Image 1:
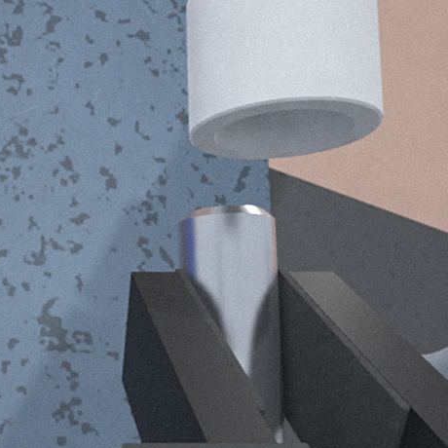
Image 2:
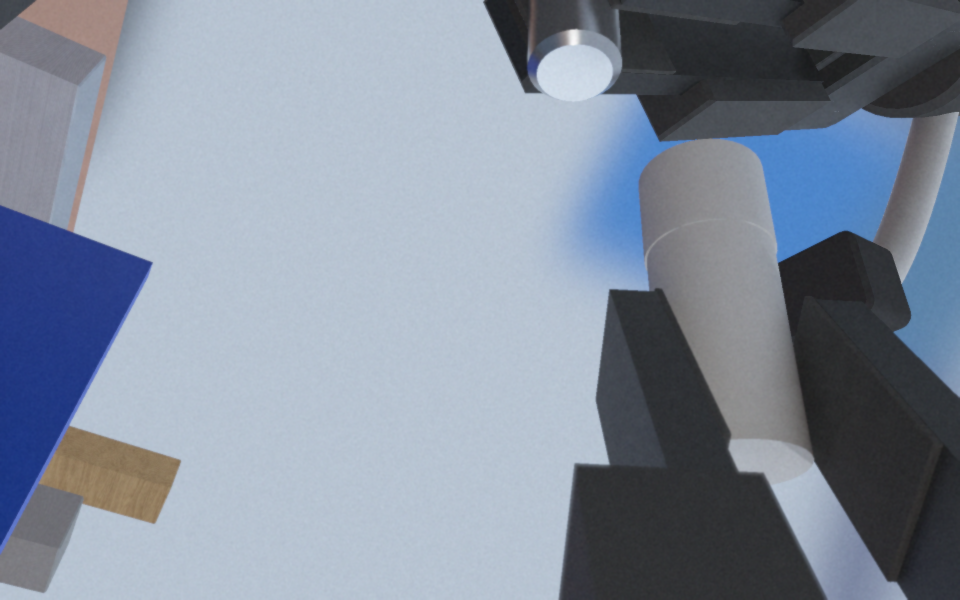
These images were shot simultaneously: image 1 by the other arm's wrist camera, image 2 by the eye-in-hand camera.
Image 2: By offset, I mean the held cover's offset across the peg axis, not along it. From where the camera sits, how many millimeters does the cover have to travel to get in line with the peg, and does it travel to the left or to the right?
20 mm, to the left

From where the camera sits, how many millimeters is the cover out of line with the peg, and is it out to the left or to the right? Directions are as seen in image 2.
20 mm, to the right

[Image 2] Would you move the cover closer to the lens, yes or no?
Yes

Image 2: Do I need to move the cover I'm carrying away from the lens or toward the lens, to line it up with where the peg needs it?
I need to move it toward the lens.
